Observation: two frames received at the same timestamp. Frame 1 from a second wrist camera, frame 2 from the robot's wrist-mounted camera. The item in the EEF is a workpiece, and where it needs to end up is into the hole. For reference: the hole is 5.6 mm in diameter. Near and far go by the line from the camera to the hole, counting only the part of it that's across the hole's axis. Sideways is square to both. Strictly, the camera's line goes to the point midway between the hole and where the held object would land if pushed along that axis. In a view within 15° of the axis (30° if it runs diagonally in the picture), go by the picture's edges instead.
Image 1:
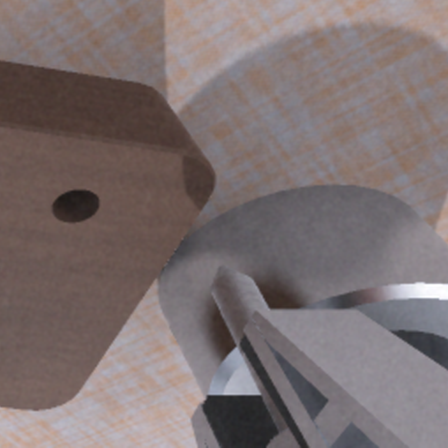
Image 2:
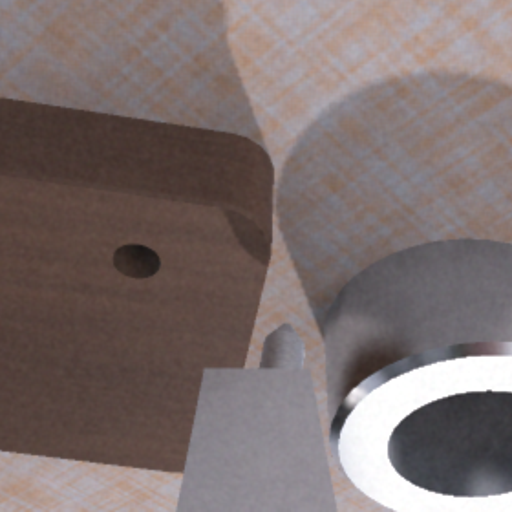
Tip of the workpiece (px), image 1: [223, 269]
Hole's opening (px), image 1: [75, 206]
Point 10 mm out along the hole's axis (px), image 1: [105, 275]
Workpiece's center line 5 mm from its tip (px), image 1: [240, 303]
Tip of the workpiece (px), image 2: [287, 326]
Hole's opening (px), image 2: [136, 261]
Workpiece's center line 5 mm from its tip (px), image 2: [281, 362]
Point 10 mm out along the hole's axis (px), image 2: [118, 333]
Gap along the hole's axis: 4 mm
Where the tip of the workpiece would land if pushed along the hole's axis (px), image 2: [287, 301]
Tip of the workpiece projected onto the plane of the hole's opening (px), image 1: [208, 245]
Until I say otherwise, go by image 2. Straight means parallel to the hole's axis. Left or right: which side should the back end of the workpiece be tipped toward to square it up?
Right
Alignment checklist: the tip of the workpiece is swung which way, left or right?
right
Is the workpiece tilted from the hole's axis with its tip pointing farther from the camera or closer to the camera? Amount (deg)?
2° farther
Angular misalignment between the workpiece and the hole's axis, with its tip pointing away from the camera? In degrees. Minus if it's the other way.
+2
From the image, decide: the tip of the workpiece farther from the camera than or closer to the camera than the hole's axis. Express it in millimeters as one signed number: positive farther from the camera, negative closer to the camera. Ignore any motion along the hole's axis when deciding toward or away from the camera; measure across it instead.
+4
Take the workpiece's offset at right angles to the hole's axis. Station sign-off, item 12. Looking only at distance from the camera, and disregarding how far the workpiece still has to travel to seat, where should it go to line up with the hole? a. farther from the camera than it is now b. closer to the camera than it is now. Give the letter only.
b
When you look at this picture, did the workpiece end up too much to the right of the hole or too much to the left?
right
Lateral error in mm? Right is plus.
18 mm
